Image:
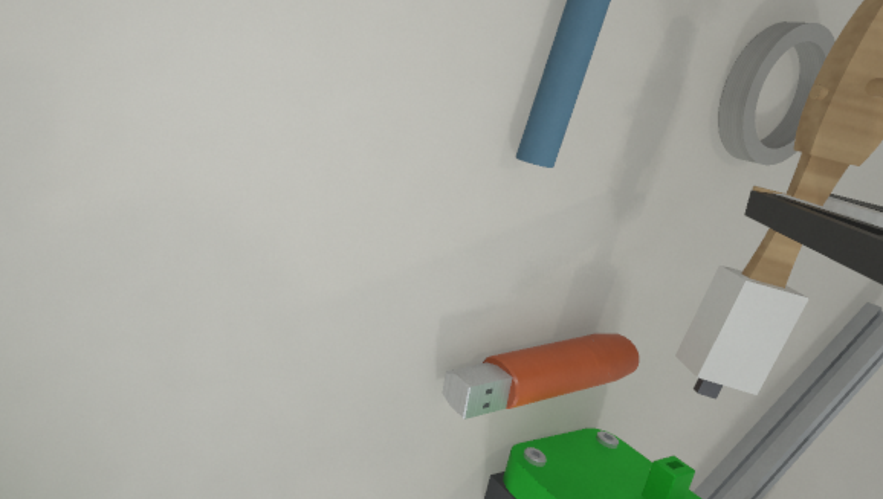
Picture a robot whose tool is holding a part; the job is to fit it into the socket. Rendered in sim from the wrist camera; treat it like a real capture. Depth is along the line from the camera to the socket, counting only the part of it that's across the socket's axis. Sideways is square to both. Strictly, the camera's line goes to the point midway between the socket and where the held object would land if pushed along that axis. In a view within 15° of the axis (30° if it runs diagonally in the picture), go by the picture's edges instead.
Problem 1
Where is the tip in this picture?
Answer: (704, 394)

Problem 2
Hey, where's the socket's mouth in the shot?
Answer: (674, 464)

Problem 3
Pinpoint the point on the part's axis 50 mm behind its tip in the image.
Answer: (814, 179)

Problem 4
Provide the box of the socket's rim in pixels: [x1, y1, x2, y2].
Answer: [664, 460, 684, 469]

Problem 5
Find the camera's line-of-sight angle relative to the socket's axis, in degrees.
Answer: 61°

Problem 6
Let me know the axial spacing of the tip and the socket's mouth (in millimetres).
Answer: 19 mm

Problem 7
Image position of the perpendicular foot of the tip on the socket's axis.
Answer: (701, 391)

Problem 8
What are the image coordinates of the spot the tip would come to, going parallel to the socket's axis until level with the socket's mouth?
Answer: (677, 468)

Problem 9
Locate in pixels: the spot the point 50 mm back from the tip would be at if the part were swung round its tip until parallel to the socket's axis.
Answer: (783, 173)

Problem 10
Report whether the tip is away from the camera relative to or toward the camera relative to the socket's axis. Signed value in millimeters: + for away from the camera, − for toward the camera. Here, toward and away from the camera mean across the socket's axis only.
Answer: -1

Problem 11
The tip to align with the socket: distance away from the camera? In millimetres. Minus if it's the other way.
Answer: 1

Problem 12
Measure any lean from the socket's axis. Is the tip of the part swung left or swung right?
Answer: It's swung left.

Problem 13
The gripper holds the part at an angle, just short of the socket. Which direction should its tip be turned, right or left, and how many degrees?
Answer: Right, 5 degrees

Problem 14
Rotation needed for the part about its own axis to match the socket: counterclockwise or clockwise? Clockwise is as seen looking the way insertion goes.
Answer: counterclockwise

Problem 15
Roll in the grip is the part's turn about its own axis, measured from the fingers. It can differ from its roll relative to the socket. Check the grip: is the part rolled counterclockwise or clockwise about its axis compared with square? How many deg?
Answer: Can't tell exactly from this view: somewhere between 32° clockwise and 3° clockwise. I'd look again from closer, or from another side.
